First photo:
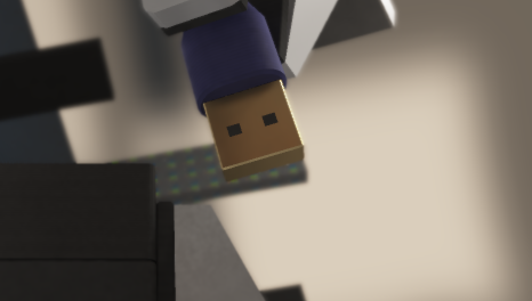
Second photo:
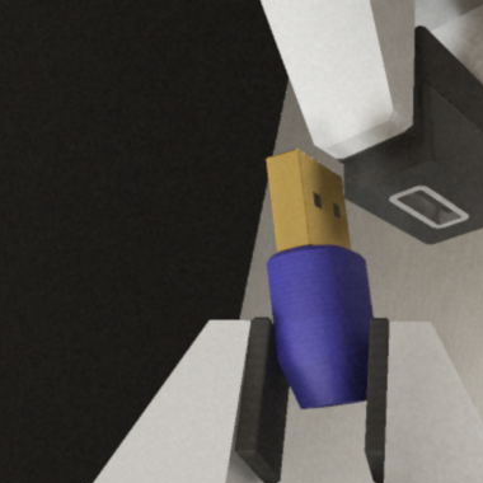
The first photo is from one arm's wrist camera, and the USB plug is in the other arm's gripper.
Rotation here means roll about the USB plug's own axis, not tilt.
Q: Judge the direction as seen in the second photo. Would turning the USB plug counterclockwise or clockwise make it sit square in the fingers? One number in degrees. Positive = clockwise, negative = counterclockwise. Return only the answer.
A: 19
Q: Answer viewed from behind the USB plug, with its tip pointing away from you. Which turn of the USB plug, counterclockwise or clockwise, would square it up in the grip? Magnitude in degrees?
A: clockwise, 19°
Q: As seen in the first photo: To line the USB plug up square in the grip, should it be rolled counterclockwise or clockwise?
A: counterclockwise
